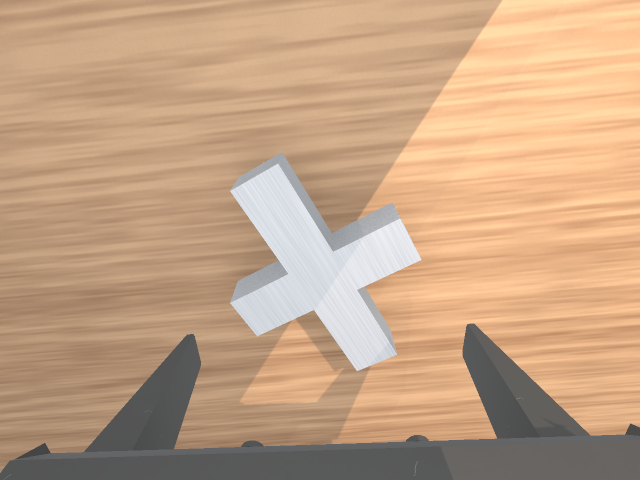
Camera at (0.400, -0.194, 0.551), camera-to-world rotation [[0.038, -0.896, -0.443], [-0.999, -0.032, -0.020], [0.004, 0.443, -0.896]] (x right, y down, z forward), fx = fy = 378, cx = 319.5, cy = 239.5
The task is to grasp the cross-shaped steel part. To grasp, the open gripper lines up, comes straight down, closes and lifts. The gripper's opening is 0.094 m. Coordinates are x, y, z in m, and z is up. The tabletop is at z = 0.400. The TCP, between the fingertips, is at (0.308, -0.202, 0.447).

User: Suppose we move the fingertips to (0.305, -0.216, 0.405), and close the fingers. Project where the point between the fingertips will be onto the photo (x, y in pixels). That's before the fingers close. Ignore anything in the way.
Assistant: (358, 285)

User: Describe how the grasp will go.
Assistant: A finger hits the cross-shaped steel part on the way in.
